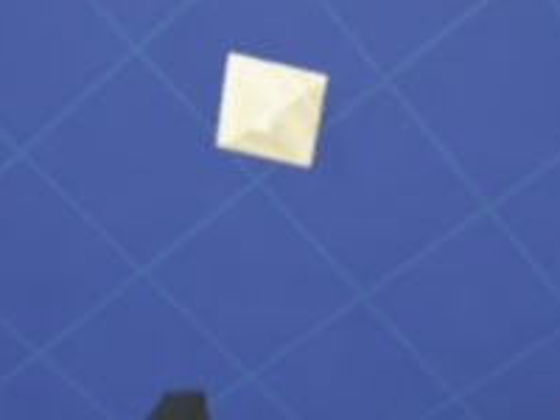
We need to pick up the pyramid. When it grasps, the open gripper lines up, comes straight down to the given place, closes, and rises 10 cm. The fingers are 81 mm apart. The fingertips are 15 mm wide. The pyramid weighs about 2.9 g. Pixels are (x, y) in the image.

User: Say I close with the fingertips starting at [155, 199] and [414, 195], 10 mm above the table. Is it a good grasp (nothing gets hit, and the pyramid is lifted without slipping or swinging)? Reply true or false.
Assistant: false
